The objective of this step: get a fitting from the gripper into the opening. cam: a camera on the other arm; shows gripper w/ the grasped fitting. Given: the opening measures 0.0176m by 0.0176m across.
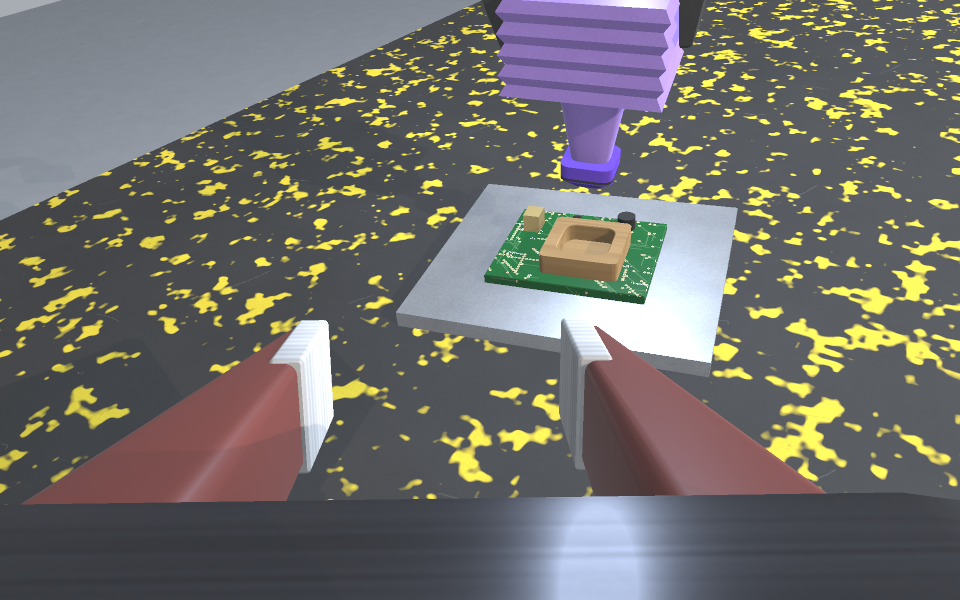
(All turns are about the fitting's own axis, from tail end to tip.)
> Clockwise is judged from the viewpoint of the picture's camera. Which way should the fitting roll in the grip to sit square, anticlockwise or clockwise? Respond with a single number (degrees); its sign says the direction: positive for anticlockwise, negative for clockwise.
0.4
